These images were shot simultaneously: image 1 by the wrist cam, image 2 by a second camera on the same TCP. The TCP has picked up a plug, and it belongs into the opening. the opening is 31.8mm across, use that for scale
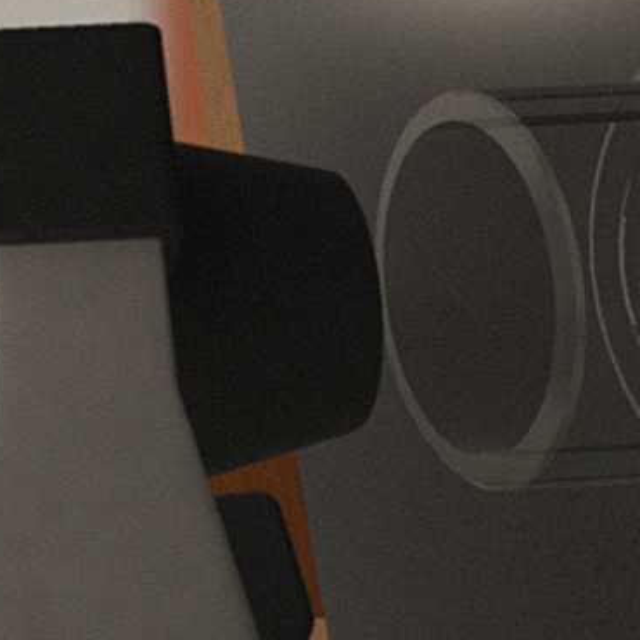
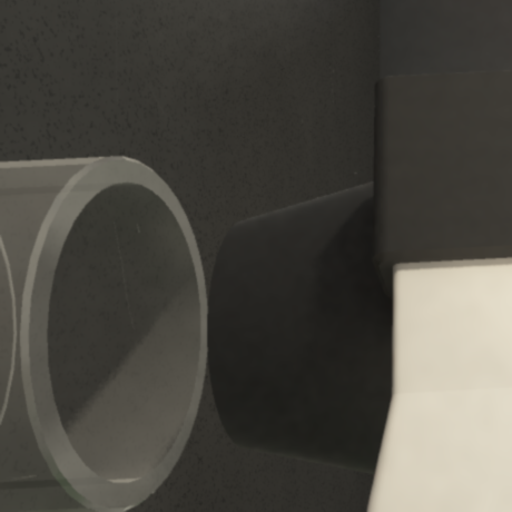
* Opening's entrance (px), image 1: (450, 286)
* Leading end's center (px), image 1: (331, 299)
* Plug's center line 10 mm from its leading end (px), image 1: (226, 304)
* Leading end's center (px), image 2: (252, 331)
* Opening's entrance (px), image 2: (141, 328)
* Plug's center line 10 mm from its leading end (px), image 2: (343, 327)
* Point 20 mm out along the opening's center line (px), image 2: (325, 318)
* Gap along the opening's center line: 11.9 mm
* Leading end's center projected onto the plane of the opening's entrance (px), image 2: (142, 337)
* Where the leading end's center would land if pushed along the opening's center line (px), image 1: (455, 292)

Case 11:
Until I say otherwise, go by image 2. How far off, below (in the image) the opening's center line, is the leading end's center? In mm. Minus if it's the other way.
1.0

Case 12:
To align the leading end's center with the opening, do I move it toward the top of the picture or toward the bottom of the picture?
Up

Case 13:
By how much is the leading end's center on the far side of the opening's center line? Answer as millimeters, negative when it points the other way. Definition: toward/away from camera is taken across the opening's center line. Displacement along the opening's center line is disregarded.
0.3

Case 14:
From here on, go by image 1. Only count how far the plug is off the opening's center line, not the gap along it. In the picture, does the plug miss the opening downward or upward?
It misses downward in the picture.
